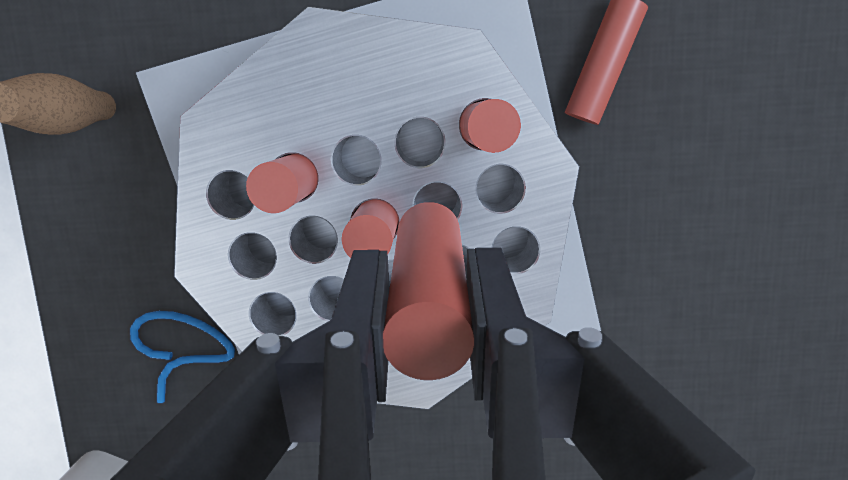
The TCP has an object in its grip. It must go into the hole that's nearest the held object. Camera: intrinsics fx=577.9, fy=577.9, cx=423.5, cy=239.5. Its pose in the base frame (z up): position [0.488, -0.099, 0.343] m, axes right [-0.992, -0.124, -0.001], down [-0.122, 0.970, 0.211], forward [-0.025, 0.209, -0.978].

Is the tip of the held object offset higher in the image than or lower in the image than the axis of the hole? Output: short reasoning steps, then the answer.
Tip at (428, 231), hole at (437, 206)
Gap along the axis ≈ 80.2 mm
Pushed straight in, it lands at (427, 198)
Its miss has a component of 7.6 px toward the top of the picture
Scale that way ≈ 2.08 px/mm
Offset = 7.6 / 2.08 = 3.7 mm
Answer: higher
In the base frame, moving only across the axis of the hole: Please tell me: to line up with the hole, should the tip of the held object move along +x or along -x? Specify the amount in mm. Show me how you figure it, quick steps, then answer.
Move right ≈ 4.6 mm, along [-0.99, -0.12, 0.00]
Move toward the bottom of the picture ≈ 3.7 mm, along [-0.12, 0.99, 0.00]
x: 4.6 × -0.99 + 3.7 × -0.12 = -5.0 mm
Answer: 5.0 mm -x
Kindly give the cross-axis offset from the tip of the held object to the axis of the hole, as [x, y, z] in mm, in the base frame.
[-5.0, 3.1, 0.0]
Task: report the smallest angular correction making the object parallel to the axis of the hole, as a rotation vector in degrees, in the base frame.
[10, 1, 0]
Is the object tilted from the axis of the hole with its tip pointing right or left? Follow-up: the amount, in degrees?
1° right
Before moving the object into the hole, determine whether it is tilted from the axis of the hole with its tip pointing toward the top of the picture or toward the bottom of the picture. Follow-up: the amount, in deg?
10° up
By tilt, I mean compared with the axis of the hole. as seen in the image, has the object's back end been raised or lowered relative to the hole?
it's been lowered.
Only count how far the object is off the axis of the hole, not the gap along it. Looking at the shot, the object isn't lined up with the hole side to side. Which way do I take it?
Right
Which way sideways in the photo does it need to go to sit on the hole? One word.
right
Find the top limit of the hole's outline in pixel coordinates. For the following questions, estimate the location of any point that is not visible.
(437, 182)
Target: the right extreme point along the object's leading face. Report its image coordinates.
(459, 231)
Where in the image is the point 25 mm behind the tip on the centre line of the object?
(428, 262)
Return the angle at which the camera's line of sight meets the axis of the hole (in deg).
9
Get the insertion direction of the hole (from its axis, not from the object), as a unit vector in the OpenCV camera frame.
[0.00, -0.21, 0.98]
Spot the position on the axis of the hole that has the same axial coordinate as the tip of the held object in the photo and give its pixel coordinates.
(442, 242)
